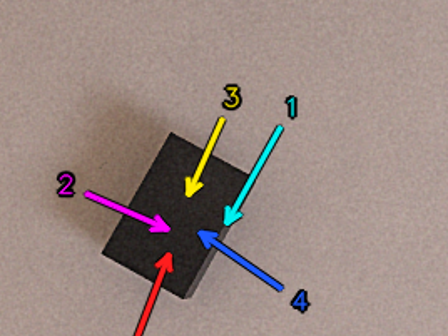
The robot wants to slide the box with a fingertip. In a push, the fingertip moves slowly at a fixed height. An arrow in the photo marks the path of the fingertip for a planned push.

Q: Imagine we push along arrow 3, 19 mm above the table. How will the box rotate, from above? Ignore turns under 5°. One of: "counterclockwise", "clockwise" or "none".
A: none

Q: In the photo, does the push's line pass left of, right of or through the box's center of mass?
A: Through it

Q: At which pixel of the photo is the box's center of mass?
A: [181, 216]

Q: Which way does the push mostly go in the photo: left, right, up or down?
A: down

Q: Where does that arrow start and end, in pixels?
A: From [222, 119] to [188, 194]
